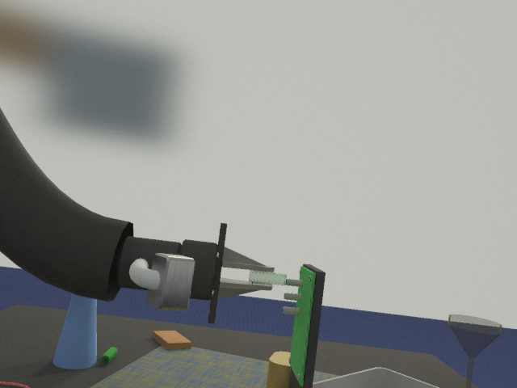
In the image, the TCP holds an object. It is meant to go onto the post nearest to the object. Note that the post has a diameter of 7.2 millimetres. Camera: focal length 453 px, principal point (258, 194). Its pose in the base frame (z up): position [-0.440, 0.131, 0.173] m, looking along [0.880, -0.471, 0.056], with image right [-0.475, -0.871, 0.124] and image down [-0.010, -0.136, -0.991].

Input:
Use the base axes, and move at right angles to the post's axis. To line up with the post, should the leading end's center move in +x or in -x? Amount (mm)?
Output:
Hard to tell from this view: somewhere between 15.0 mm -x and 6.0 mm +x. A closer look or another angle would help.

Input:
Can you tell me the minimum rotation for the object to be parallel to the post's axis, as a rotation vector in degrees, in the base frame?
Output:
[0, 0, 0]

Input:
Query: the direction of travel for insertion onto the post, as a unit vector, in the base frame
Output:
[-0.39, -0.92, 0.00]

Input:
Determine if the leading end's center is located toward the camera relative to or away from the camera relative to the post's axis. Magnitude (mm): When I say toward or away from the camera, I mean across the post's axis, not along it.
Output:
Unclear from this view: somewhere between 7.0 mm toward and 17.0 mm away. I'd look again from closer, or from another side.

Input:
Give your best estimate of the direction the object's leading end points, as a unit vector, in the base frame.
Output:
[-0.39, -0.92, 0.00]

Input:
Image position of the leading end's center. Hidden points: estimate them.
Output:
(285, 279)

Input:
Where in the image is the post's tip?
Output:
(286, 281)

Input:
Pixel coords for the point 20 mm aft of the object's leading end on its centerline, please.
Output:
(265, 277)

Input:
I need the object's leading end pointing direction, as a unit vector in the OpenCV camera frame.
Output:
[0.99, 0.13, 0.09]

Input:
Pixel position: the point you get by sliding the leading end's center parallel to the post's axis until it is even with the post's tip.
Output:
(286, 280)

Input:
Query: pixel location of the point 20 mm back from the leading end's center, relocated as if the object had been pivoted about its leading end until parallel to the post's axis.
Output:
(265, 277)
